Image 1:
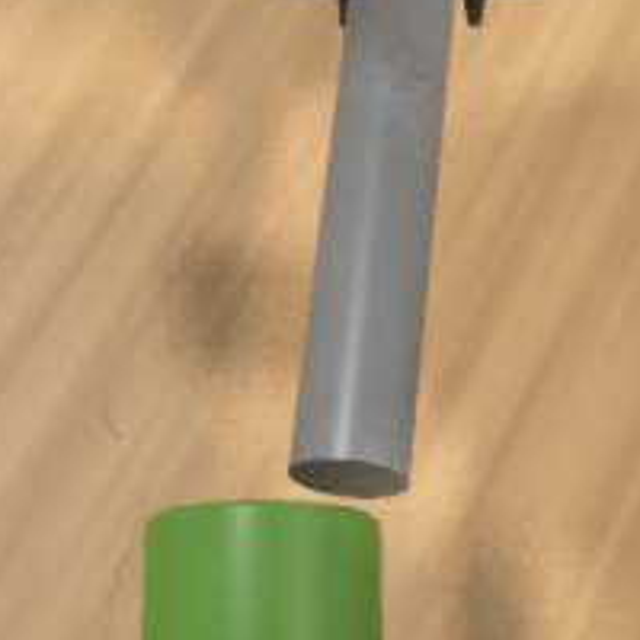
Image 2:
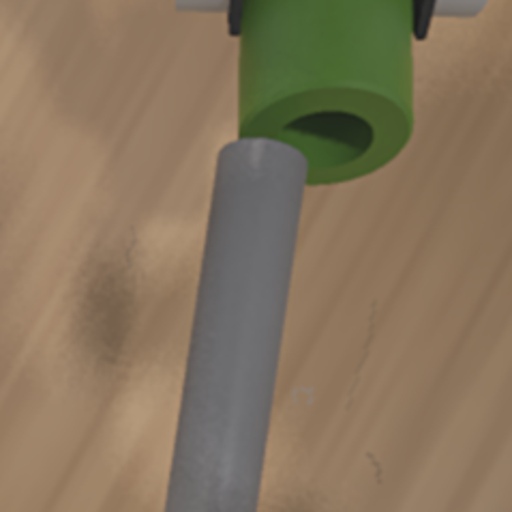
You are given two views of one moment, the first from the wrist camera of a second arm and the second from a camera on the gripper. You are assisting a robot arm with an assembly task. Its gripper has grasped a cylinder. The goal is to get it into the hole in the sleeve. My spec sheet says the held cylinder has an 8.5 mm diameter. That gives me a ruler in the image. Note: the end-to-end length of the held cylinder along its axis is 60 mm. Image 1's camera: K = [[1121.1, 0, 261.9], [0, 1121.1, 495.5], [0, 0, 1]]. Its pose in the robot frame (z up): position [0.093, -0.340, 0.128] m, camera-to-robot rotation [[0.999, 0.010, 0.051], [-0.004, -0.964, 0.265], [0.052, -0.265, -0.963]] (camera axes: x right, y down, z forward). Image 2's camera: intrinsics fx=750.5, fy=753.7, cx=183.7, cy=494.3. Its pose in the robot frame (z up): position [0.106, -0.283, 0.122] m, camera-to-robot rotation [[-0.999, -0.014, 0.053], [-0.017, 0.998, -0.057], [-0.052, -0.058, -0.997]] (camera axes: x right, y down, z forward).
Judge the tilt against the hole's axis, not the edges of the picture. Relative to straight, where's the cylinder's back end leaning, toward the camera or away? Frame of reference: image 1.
It's leaning away from the camera.
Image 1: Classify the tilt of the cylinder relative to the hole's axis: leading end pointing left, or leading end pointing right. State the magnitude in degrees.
Left, 7°
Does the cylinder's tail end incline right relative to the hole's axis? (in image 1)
Yes
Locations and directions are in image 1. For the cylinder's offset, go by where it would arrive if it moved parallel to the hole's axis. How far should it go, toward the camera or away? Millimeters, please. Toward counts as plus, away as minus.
-0.7 mm
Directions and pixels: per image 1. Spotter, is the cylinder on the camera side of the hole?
Yes
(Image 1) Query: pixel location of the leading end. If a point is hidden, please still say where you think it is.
[348, 479]
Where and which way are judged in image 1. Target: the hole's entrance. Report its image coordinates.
[262, 521]
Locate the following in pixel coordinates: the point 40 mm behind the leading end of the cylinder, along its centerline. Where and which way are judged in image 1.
[401, 2]
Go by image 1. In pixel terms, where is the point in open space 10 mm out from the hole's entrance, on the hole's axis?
[262, 382]
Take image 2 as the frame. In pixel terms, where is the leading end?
[262, 162]
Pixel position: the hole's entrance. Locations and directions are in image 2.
[323, 141]
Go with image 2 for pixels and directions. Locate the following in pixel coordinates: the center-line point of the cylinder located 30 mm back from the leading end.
[214, 482]
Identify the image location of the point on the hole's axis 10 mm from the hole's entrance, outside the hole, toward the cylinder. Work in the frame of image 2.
[324, 242]
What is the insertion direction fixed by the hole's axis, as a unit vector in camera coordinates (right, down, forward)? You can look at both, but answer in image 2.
[0.02, -0.99, 0.13]
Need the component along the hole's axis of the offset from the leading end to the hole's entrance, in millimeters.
2.8 mm
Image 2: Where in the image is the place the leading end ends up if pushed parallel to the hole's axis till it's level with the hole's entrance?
[262, 134]
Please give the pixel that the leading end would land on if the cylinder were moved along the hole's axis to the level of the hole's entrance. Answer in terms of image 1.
[348, 519]
